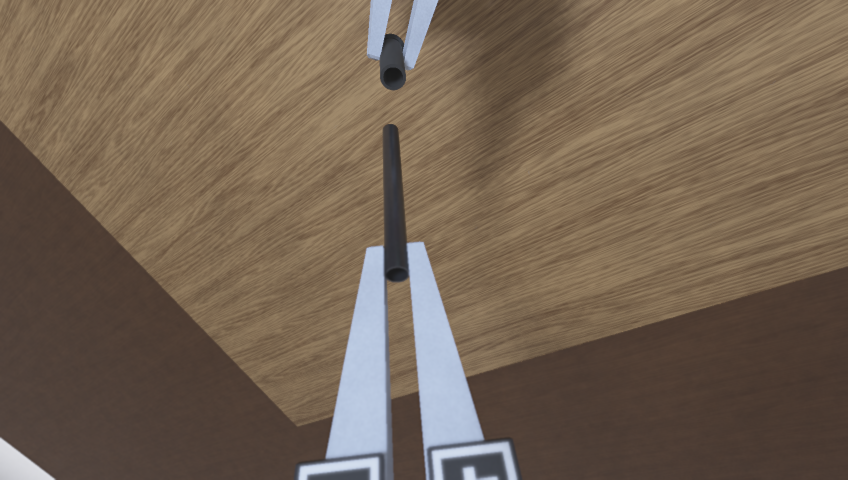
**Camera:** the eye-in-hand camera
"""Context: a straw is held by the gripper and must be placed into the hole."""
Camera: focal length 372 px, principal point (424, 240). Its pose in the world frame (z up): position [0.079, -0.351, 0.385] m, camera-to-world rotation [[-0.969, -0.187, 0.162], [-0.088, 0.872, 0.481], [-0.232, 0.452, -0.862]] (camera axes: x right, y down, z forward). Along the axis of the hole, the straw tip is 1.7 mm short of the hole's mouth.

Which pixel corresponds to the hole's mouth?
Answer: (393, 77)
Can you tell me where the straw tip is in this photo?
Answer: (390, 131)
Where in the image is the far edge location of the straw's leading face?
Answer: (391, 138)
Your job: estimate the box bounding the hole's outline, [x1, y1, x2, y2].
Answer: [383, 67, 403, 87]
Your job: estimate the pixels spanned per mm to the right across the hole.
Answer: 2.4
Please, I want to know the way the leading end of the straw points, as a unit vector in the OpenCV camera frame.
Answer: [-0.09, -0.71, 0.70]
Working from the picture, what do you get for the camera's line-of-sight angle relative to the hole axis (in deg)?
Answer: 22
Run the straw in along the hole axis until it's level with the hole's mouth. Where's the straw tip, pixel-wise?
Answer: (390, 129)
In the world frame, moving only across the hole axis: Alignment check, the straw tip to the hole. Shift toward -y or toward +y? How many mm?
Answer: 22.7 mm -y
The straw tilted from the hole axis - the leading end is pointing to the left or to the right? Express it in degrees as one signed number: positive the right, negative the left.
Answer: 0
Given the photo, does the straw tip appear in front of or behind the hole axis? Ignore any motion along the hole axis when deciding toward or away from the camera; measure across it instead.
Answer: Behind
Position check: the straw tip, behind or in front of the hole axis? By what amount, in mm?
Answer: 23.5 mm behind
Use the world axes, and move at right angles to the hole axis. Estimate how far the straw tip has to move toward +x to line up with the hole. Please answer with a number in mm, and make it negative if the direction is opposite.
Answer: -2.1
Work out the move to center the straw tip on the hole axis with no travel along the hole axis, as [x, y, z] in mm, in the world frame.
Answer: [-2.1, -22.7, 6.1]
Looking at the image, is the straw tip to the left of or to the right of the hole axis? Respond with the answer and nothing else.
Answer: Left
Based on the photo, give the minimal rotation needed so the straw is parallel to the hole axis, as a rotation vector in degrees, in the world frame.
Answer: [0, 0, 0]
